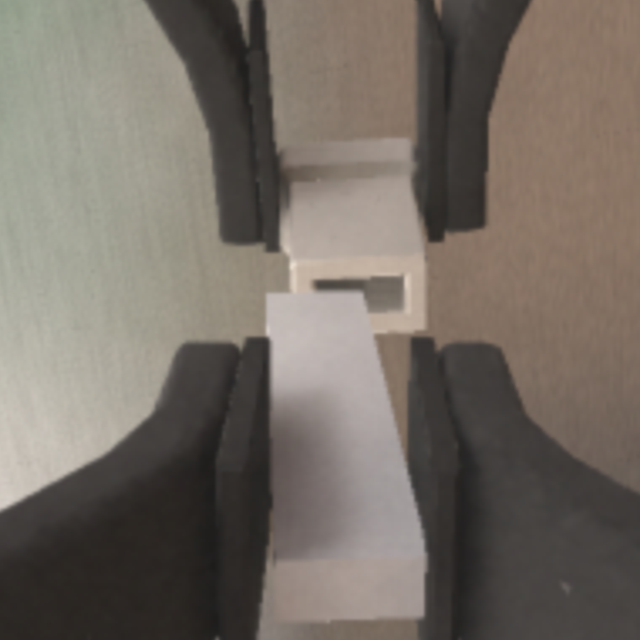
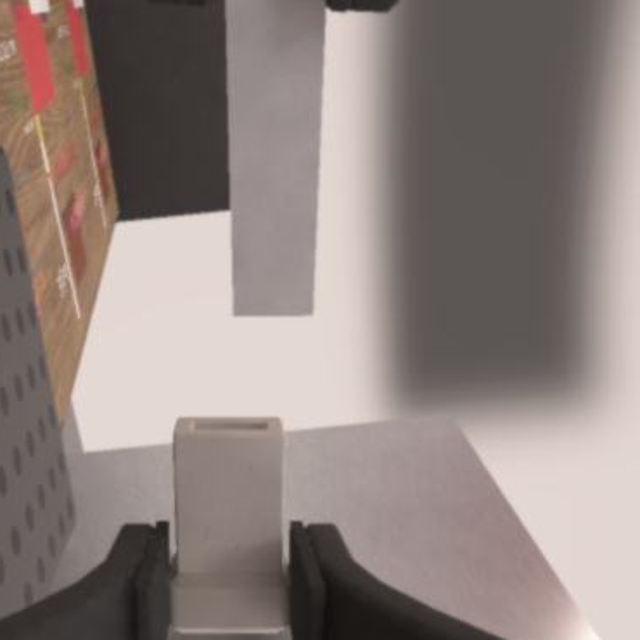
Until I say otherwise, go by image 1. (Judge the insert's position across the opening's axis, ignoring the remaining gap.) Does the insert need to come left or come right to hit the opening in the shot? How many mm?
Right, 5.5 mm
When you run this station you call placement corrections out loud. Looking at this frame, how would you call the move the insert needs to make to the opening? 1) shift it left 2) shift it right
2
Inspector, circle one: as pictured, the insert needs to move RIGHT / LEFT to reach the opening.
Right
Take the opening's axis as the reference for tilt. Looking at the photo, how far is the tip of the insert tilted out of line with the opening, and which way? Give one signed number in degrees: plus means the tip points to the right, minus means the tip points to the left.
-2°
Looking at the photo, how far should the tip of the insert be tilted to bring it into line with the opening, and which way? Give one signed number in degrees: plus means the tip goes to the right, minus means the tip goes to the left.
2°
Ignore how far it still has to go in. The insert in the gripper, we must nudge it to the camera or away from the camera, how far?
Away from the camera, 8.9 mm.
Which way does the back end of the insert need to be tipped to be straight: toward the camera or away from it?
The back end needs to be tipped away from the camera.
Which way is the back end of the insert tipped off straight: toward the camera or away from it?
The back end is tipped toward the camera.
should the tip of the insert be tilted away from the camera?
no
